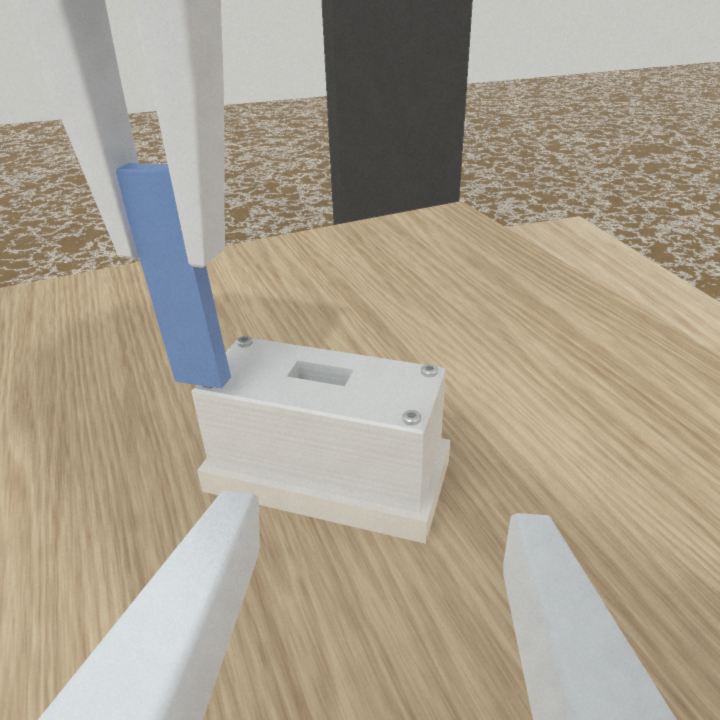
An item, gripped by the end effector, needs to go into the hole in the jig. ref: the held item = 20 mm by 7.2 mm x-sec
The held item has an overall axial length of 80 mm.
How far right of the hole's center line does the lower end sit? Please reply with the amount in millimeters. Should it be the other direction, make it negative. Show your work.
Lower end at x=203, y=380, hole at x=320, y=373
Gap along the axis ≈ 5.0 mm
Pushed straight in, it lands at x=205, y=391
Its miss has a component of 116.1 px left
Scale that way ≈ 2.62 px/mm
Offset = 116.1 / 2.62 = 44.3 mm
Answer: -44.3
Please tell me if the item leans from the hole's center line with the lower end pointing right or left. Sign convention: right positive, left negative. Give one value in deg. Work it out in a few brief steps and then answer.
Lower end at x=203, y=380
50 mm back along its center line: x=171, y=258
If it were straight, that would be at x=177, y=258
The difference has a component of 5.6 px left
At about 3.13 px/mm, that's 5.6 / 3.13 = 1.8 mm
Its upper end leans asin(1.8 / 50) = 2° that way, so its lower end points right
Answer: 2
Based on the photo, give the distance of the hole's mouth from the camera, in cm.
24.0 cm
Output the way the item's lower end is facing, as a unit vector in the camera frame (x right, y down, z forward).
[0.07, 0.83, 0.56]
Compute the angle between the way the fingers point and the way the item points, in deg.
2°
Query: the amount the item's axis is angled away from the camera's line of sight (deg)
57°
